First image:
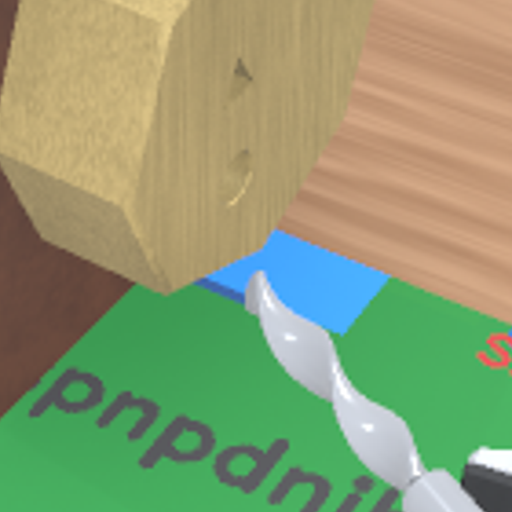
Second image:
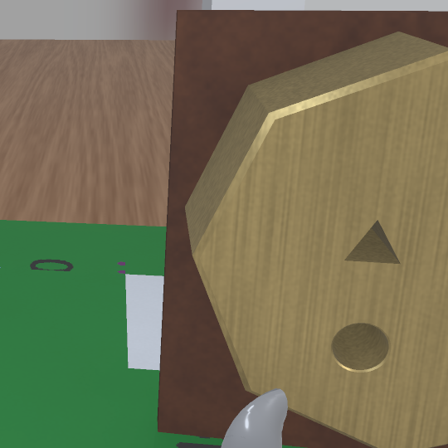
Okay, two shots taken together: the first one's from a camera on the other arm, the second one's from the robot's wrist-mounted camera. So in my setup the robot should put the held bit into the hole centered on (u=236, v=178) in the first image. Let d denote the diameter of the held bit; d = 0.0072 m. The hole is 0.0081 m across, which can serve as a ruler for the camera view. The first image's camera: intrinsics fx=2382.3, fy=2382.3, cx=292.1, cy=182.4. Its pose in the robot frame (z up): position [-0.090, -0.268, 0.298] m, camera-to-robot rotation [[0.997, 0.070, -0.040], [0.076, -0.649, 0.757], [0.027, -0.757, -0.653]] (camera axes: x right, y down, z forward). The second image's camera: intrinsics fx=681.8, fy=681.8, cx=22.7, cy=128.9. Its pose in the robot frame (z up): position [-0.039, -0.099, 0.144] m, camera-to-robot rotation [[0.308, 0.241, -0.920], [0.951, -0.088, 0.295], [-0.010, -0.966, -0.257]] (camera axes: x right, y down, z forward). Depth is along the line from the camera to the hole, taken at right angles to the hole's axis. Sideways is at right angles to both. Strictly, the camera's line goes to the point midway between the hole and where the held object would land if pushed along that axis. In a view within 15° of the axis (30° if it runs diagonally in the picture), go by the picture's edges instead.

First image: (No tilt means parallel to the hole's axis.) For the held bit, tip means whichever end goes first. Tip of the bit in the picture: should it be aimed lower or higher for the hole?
lower
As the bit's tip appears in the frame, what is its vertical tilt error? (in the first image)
Tip tilted up
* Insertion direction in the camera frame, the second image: [0.17, -0.25, 0.95]
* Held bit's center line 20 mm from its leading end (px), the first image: [335, 385]
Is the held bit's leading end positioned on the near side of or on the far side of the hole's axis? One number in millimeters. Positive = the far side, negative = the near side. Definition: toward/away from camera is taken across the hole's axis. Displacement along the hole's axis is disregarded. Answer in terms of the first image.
-7.3
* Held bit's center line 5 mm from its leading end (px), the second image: [263, 429]
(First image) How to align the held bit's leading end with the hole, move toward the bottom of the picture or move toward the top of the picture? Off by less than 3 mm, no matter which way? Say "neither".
Up
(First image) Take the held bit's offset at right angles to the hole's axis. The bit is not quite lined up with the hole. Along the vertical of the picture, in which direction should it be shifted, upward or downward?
Upward
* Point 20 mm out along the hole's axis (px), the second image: [409, 437]
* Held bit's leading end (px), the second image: [274, 409]
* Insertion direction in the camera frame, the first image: [-0.85, -0.36, 0.39]
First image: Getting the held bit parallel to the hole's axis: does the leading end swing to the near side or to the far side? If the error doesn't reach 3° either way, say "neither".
Near side
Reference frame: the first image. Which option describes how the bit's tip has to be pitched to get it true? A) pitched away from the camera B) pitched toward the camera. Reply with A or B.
B
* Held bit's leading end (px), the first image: [255, 291]
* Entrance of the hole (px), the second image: [360, 347]
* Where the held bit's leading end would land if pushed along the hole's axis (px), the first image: [177, 256]
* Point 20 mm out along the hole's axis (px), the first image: [362, 232]
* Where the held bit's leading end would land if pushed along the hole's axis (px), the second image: [260, 359]
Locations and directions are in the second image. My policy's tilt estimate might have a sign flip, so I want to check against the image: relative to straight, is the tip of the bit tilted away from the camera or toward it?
The tip is tilted away from the camera.
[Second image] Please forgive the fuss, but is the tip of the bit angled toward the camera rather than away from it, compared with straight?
No
